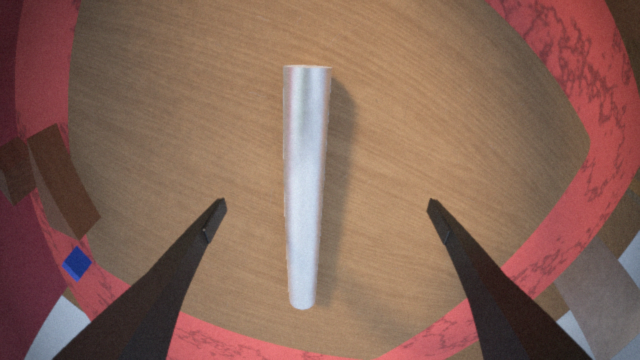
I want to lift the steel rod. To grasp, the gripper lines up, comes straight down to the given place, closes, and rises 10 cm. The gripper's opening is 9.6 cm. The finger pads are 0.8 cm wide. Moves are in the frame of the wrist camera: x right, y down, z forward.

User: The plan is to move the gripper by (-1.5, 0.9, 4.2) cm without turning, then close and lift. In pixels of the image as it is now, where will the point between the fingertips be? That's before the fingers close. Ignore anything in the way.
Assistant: (301, 213)

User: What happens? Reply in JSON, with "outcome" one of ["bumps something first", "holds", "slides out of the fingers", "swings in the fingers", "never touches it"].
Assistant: {"outcome": "holds"}
